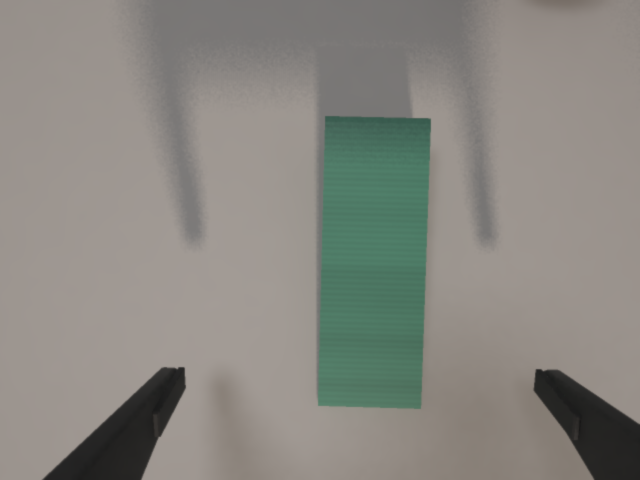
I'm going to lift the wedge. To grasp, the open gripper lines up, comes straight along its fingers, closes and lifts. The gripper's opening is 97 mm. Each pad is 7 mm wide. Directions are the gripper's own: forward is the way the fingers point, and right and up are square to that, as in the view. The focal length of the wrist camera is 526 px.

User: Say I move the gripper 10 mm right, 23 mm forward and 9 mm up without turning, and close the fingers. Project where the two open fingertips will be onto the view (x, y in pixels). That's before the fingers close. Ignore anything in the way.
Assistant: (234, 315) and (540, 317)

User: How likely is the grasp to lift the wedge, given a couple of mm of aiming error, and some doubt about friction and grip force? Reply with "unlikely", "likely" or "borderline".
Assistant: unlikely
